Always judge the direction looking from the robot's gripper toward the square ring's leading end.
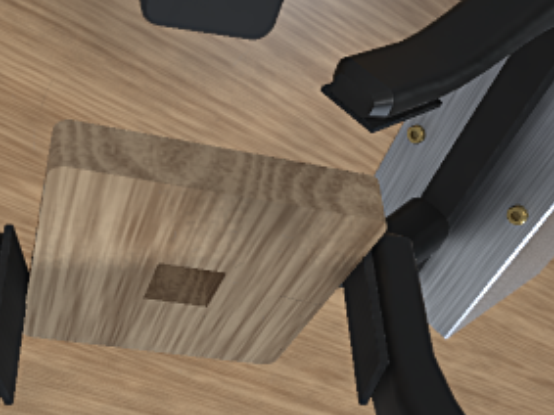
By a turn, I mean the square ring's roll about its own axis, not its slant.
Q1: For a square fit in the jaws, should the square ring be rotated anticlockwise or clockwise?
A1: Anticlockwise
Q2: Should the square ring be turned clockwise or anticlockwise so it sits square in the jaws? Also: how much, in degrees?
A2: Anticlockwise, 15.0 degrees
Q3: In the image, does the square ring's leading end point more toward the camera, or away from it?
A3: Away
